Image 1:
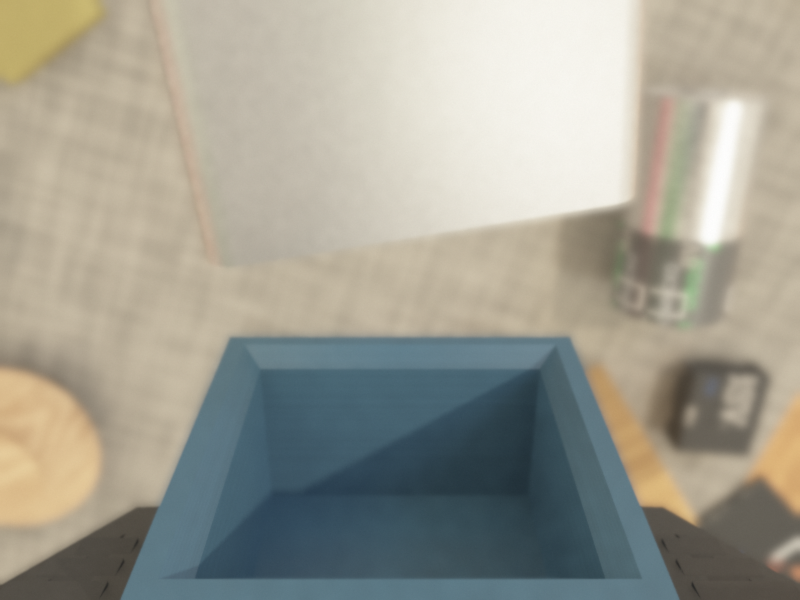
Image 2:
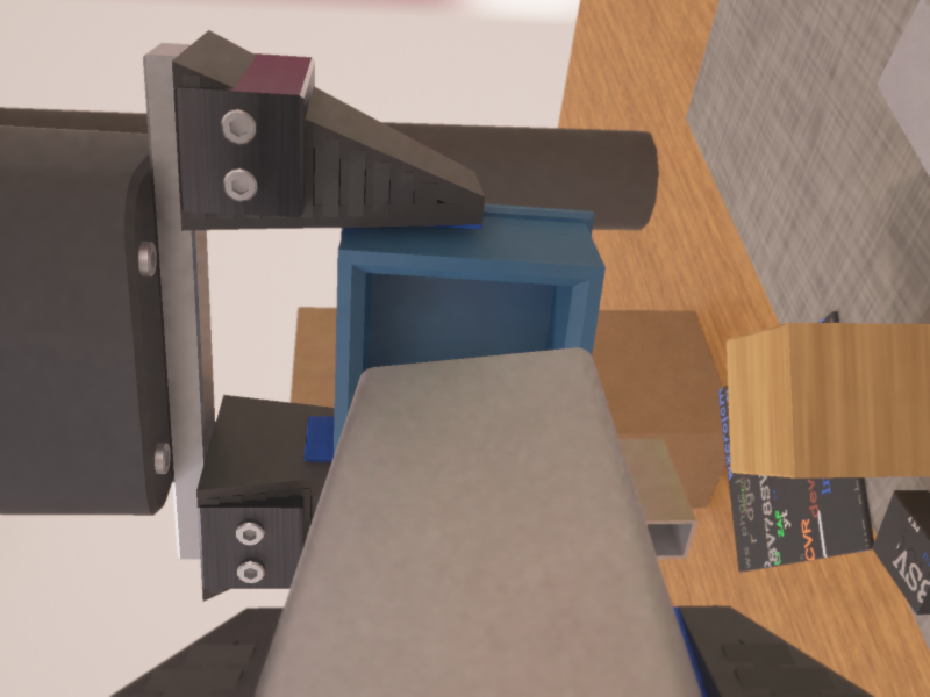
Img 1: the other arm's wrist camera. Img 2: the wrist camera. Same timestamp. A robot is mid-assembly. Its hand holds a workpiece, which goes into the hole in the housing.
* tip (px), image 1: (392, 165)
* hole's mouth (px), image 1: (399, 436)
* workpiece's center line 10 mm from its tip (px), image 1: (380, 40)
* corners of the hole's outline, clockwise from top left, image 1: (258, 353), (541, 353), (608, 559), (191, 559)
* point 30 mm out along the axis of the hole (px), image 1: (399, 114)
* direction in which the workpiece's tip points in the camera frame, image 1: [0.09, 0.87, 0.48]
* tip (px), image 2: (485, 463)
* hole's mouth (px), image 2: (462, 377)
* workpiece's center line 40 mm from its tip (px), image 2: (487, 667)
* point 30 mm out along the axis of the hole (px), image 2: (467, 486)
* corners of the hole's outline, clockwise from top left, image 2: (364, 277), (574, 291), (549, 467), (358, 457)
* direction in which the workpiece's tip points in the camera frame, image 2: [0.02, -0.35, 0.94]
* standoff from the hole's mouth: 25.3 mm
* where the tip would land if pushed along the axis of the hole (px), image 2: (478, 375)
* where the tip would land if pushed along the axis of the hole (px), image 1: (393, 421)
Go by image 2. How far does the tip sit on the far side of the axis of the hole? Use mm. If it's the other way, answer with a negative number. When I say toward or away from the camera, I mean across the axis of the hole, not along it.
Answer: -0.2
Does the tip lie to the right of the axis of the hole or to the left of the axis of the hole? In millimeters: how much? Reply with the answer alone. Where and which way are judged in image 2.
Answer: right, 2.5 mm
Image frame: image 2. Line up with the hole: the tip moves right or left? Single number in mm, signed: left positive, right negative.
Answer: 2.5
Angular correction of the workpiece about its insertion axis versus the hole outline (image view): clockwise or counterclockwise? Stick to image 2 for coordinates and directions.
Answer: clockwise
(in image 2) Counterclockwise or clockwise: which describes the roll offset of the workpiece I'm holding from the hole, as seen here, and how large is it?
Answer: Counterclockwise, 11°.
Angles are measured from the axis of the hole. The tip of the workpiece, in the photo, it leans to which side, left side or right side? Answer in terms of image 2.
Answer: right
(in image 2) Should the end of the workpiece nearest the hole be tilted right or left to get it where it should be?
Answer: left
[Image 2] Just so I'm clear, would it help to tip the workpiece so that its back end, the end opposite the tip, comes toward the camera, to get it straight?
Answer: No
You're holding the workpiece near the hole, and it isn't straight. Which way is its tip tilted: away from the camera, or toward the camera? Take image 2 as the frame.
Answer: away
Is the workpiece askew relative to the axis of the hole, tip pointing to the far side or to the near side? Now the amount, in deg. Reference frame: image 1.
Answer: far side, 3°
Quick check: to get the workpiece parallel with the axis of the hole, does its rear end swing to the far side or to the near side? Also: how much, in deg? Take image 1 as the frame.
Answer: far side, 3°
